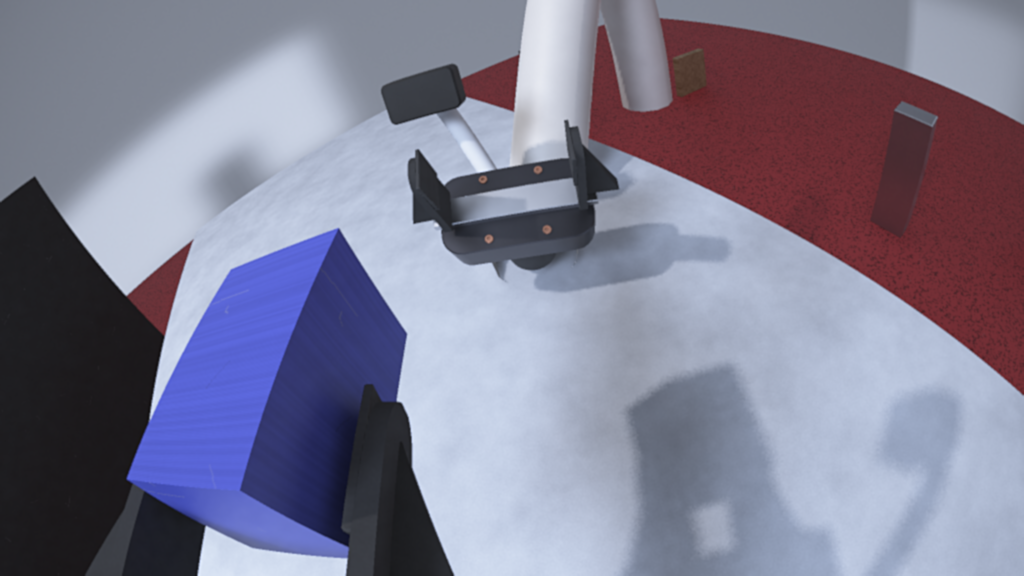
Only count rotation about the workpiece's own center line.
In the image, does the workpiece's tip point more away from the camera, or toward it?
away

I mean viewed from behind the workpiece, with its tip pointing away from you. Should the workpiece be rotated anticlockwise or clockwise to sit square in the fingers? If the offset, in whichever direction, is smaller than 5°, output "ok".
clockwise

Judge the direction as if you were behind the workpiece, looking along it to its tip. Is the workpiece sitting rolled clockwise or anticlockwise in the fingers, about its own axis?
anticlockwise

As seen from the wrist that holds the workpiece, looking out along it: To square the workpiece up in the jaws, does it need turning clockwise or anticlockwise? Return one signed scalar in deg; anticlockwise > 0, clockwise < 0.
-15
